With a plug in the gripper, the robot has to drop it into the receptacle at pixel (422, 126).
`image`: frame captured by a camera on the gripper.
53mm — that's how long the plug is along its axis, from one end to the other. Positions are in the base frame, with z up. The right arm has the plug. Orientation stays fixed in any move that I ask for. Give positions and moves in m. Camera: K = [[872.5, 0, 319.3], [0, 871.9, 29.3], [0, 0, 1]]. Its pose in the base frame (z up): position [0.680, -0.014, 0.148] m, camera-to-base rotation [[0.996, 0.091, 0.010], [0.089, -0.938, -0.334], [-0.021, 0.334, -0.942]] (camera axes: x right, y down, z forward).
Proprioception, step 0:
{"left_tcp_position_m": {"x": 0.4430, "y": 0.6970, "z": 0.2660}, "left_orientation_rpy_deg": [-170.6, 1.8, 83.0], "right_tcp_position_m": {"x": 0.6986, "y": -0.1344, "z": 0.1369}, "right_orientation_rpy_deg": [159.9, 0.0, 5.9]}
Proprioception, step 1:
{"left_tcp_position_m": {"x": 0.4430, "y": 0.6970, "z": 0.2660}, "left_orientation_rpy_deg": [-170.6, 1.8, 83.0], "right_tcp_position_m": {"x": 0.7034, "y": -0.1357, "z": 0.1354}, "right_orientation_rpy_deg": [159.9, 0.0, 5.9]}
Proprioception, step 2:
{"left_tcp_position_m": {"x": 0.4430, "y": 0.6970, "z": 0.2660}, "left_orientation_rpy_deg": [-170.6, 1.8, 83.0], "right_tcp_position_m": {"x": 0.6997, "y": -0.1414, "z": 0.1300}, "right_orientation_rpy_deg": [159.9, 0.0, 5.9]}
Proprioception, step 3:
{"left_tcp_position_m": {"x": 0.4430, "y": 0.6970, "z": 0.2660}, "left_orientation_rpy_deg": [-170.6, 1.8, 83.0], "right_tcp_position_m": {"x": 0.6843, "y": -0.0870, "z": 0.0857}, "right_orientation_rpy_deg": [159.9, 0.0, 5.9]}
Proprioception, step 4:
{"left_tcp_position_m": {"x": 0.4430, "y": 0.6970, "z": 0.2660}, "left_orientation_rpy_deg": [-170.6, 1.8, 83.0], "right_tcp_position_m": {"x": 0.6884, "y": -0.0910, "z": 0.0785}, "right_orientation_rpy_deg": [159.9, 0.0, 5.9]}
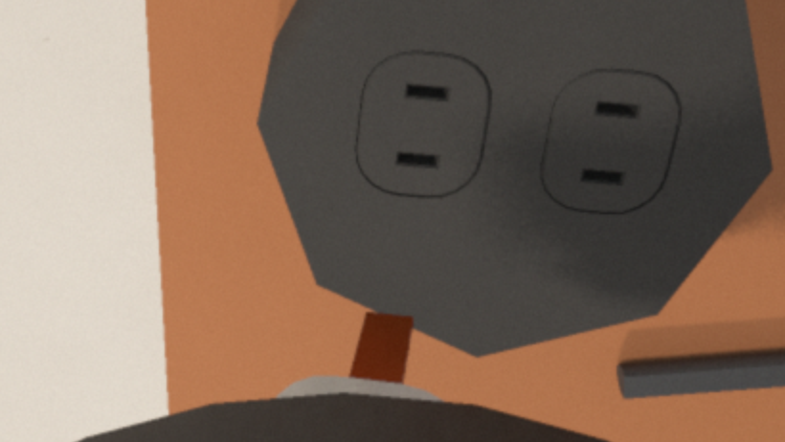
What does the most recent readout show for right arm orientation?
[159.9, 0.0, 5.9]
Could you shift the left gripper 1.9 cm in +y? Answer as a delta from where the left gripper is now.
{"x": 0.0000, "y": 0.0190, "z": 0.0000}
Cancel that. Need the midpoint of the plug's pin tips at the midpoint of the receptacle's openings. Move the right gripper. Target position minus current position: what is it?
{"x": 0.0058, "y": 0.0171, "z": -0.0376}
